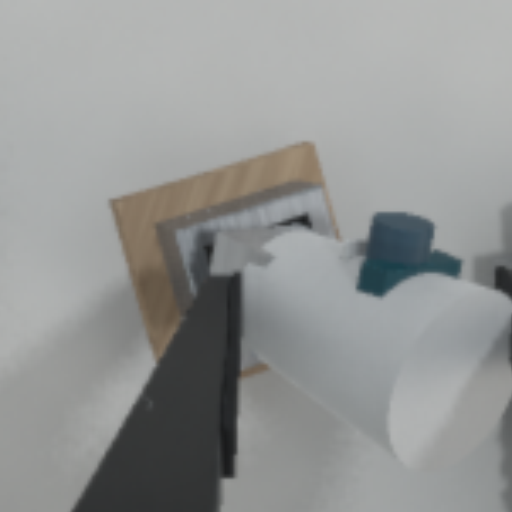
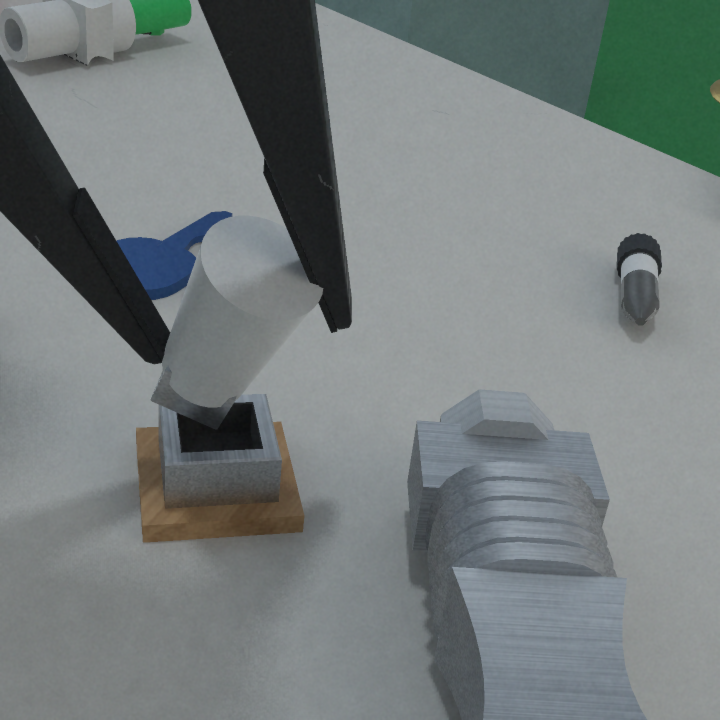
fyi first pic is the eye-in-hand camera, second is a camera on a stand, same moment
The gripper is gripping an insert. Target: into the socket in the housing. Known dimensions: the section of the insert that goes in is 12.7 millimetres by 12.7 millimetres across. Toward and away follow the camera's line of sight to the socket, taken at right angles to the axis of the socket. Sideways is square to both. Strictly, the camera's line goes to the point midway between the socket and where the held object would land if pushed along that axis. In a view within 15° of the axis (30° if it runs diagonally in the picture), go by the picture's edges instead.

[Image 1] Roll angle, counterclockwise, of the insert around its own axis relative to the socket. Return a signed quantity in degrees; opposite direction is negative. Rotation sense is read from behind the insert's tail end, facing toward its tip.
-18
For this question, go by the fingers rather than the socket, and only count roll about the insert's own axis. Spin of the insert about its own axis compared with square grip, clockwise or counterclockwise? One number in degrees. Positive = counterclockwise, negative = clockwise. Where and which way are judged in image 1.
-12
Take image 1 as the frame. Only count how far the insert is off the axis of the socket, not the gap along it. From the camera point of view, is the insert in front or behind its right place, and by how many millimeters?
In front, 5.5 mm
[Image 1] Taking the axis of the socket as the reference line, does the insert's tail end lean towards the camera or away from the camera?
Away
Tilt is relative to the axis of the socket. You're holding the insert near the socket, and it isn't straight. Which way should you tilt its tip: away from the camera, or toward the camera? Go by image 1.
away
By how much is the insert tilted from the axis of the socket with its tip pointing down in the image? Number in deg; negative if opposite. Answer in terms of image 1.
-5
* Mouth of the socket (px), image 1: [271, 282]
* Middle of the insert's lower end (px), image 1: [247, 274]
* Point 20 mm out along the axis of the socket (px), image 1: [332, 304]
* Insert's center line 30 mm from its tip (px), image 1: [427, 366]
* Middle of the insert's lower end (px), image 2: [192, 390]
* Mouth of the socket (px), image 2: [218, 426]
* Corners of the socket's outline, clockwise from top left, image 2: [177, 405], [251, 402], [261, 448], [182, 451]
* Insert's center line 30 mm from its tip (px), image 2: [252, 285]
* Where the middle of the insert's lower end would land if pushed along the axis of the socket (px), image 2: [192, 416]
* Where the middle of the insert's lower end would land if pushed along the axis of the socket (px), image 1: [232, 268]
